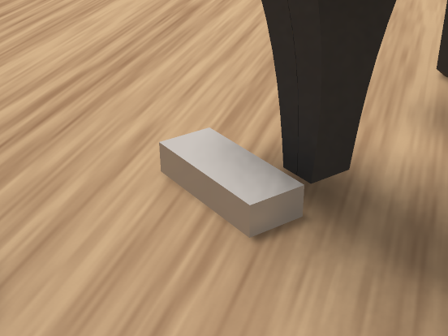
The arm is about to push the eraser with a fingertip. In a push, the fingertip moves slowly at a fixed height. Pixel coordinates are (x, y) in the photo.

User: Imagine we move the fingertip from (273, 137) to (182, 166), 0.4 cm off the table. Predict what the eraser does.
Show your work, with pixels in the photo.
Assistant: In the photo, it goes mostly left.
The center of mass is at (227, 177).
The push's line passes above the center of mass.
Pushing left, above the center of mass, turns it counterclockwise.
Answer: It slides, and turns counterclockwise by about 45° (seen from above).
